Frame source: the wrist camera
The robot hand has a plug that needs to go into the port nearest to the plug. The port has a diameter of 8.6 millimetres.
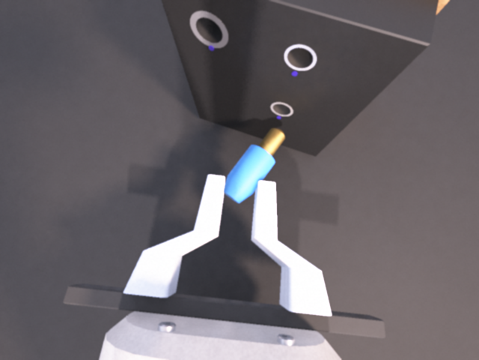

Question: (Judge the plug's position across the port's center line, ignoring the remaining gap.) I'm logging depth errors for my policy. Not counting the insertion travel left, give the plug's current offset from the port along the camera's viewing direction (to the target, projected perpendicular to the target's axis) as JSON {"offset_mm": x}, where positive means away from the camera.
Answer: {"offset_mm": 6}

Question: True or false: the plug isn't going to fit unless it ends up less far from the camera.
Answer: True

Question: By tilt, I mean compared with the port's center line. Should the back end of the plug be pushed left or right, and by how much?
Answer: Right, 17°

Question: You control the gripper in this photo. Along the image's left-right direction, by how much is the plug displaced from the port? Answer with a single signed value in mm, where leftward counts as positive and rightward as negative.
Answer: -2 mm

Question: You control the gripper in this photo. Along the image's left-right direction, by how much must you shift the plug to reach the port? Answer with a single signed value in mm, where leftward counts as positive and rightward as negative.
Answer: +2 mm
